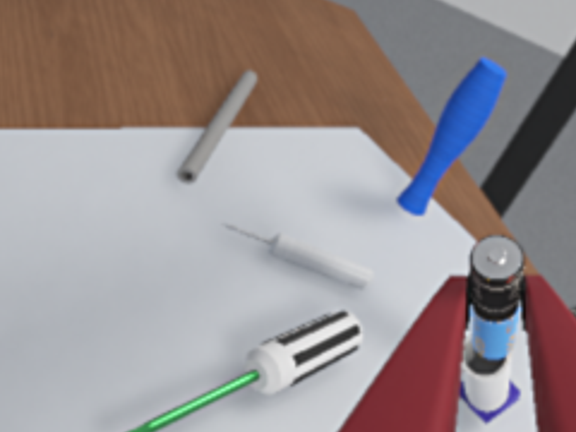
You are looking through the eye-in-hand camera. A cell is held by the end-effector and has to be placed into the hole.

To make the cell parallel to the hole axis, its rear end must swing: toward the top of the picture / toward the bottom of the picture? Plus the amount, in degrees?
9° down
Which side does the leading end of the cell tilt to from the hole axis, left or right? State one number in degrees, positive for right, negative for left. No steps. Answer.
-1
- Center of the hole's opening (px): (484, 354)
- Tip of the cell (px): (493, 339)
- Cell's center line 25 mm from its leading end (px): (495, 302)
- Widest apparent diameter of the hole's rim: 44 px
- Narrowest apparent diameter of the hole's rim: 42 px
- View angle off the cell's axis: 25°
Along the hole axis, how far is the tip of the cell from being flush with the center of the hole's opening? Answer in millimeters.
Can't tell exactly when looking along the axis: roughly 3 to 27 mm. A side view would help.
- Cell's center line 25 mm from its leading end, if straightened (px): (493, 315)
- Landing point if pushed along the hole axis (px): (493, 353)
